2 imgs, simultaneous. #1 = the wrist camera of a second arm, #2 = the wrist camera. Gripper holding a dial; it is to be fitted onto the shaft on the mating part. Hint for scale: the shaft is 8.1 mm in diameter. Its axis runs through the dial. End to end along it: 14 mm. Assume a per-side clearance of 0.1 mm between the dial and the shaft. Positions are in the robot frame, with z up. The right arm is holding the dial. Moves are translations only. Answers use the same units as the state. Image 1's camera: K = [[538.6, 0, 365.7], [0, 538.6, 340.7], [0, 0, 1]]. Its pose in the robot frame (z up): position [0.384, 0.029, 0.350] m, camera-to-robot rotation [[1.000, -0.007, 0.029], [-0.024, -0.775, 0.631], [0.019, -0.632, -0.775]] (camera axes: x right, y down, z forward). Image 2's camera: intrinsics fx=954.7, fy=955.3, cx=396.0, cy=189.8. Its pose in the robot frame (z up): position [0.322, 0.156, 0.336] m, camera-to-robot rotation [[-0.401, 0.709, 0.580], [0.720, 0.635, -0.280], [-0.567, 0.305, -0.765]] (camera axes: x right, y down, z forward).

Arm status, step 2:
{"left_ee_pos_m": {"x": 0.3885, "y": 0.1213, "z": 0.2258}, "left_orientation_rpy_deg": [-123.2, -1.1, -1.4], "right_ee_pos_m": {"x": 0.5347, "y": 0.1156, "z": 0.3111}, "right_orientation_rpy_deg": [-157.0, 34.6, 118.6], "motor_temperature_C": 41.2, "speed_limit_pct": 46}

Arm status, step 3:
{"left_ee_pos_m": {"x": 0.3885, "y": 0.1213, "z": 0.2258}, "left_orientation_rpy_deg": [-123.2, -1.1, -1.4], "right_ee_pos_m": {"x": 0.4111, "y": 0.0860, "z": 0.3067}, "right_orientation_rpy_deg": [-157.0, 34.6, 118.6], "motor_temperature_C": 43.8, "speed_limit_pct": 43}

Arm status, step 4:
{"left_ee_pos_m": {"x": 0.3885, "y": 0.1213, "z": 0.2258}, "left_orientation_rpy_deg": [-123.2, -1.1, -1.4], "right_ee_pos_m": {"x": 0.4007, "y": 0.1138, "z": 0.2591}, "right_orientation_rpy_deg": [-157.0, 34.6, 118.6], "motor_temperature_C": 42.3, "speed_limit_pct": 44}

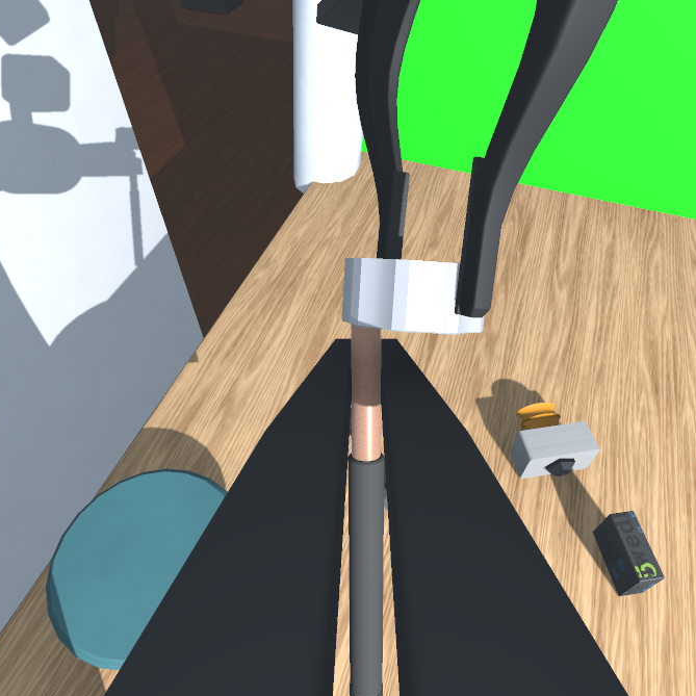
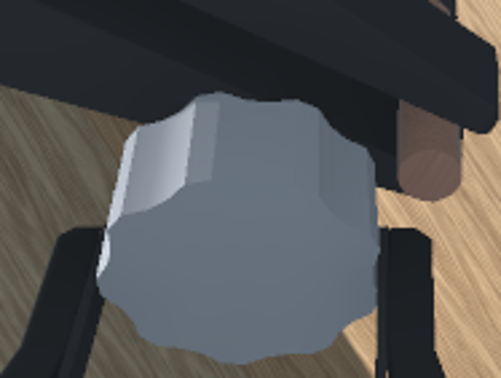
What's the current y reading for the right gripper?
0.1138
